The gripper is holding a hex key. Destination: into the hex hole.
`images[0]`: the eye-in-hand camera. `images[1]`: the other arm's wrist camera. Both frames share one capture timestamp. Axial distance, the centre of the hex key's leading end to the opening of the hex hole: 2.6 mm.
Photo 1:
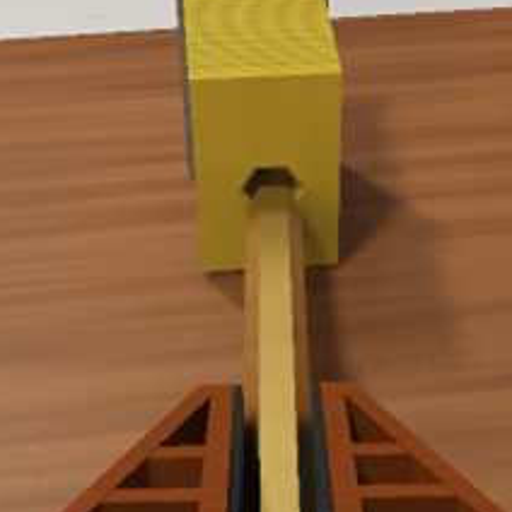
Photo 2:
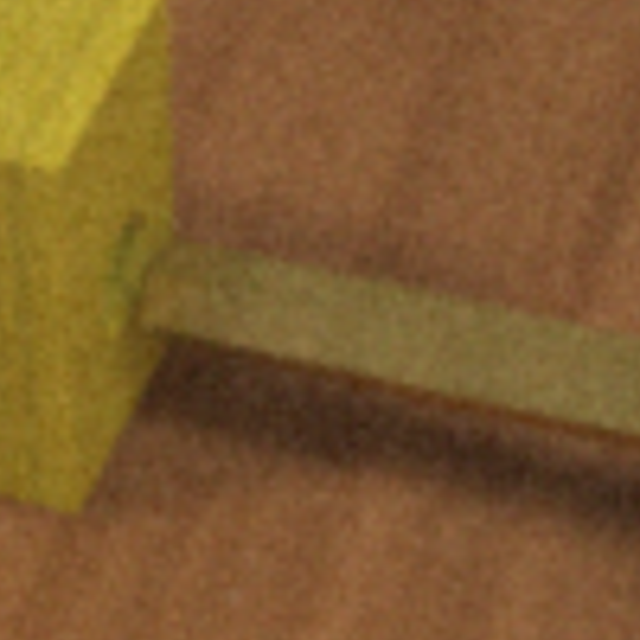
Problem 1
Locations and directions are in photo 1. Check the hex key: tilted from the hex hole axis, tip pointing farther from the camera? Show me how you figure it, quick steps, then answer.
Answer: If it were straight, the hex key would be seen about 36° from end-on
It's seen about 30° from end-on
Its tail end leans 36 - 30 = 6° closer to the camera, so its tip points farther from the camera
Answer: Yes
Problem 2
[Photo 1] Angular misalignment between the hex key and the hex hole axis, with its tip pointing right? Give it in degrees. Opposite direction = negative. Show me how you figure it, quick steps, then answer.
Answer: Tip at (273, 205)
50 mm back along its center line: (277, 416)
If it were straight, that would be at (306, 447)
The difference has a component of 24.5 px left
At about 8.34 px/mm, that's 24.5 / 8.34 = 2.9 mm
Its tail end leans asin(2.9 / 50) = 3° that way, so its tip points right
Answer: 3
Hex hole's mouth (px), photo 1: (271, 191)
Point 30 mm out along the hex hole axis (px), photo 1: (289, 321)
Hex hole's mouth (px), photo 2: (124, 273)
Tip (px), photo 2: (158, 287)
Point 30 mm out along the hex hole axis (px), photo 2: (510, 368)
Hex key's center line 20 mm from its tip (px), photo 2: (407, 342)
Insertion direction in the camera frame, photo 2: [-0.95, -0.25, 0.19]
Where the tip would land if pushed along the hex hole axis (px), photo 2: (125, 279)
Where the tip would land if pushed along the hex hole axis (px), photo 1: (272, 194)
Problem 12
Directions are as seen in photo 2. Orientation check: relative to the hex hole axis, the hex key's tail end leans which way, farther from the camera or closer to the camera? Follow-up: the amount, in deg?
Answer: 7° closer
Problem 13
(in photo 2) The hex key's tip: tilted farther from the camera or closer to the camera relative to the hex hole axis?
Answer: Farther
